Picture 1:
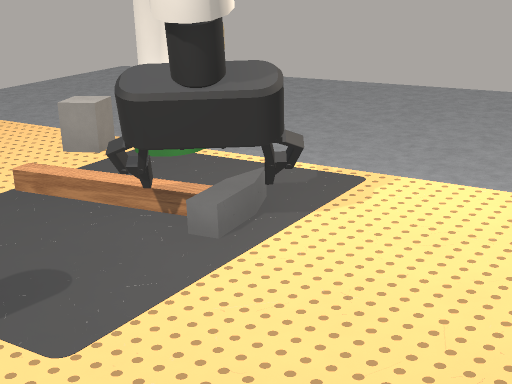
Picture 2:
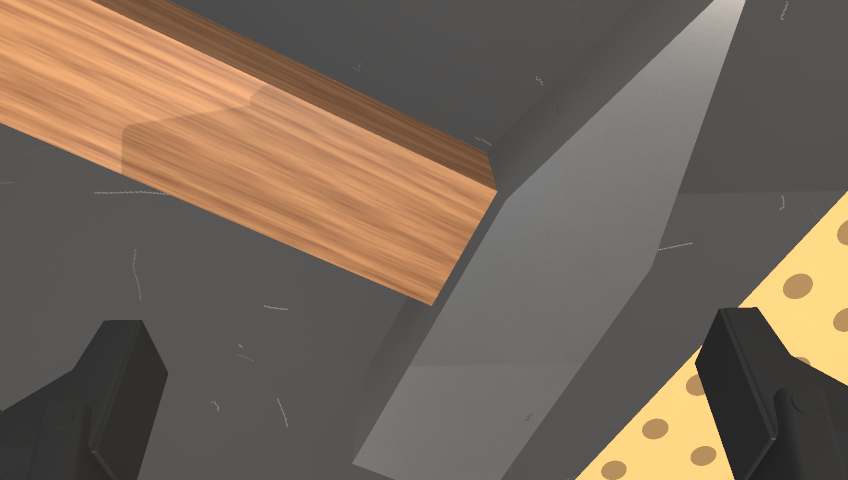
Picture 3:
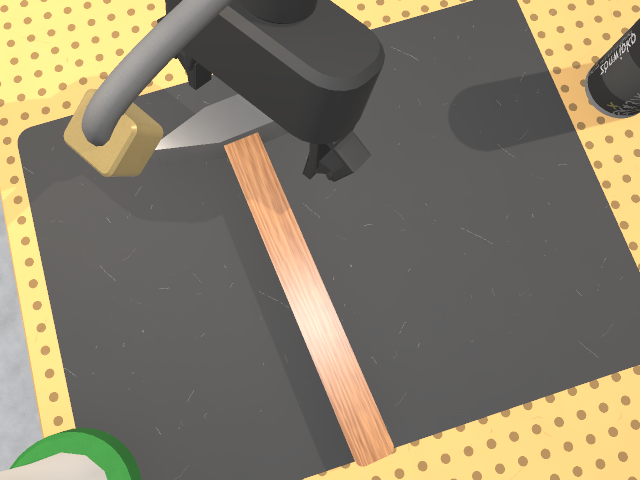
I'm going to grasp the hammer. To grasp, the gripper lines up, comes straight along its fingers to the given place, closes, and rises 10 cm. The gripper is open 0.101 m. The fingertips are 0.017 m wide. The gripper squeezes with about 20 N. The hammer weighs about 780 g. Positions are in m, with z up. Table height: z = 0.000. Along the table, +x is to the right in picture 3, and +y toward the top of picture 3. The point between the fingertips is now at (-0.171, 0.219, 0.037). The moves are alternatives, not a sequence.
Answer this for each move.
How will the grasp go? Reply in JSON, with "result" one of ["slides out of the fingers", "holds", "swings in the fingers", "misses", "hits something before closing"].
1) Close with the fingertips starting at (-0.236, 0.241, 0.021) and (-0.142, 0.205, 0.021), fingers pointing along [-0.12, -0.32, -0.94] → {"result": "slides out of the fingers"}
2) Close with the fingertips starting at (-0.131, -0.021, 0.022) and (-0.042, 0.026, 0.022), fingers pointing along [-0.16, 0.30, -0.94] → {"result": "swings in the fingers"}
